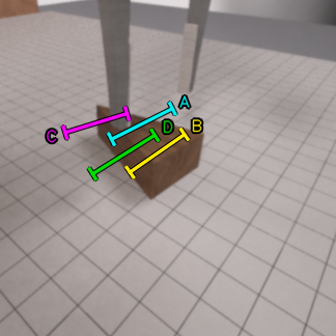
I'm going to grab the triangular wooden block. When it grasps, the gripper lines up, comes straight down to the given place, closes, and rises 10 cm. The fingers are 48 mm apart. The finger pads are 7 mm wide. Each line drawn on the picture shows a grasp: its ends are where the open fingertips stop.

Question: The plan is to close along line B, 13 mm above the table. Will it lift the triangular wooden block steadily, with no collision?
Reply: Yes.
